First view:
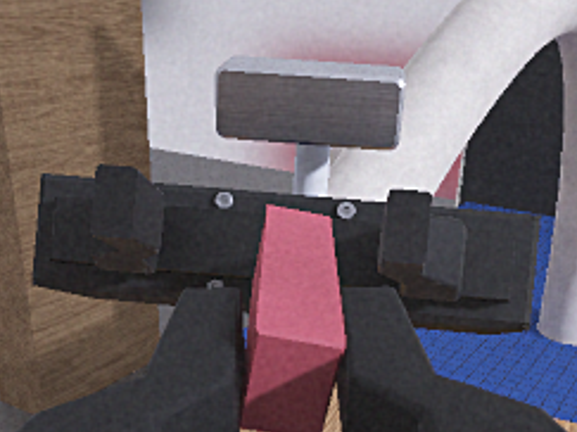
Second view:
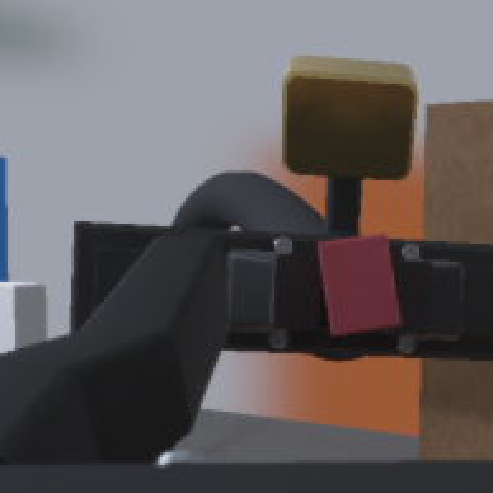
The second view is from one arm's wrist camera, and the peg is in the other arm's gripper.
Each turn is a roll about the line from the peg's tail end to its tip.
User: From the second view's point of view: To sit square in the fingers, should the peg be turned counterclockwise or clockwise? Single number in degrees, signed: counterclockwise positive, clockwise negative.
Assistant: -12
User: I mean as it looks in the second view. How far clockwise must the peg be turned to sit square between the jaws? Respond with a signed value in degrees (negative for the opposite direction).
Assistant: 12
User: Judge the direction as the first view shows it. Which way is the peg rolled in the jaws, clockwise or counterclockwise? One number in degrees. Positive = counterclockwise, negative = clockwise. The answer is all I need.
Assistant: -12
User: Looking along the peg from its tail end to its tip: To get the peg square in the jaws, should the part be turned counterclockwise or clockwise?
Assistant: Counterclockwise
